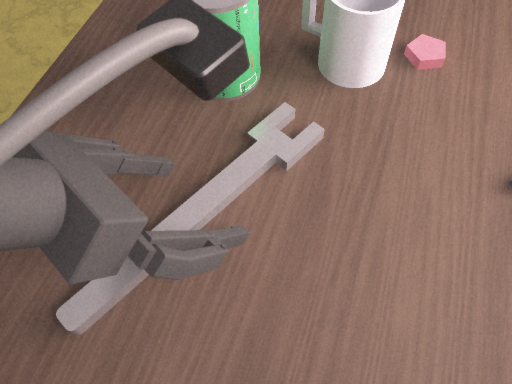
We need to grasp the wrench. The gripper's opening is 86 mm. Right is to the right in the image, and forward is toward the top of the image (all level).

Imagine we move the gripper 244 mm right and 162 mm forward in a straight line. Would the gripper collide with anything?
Yes.
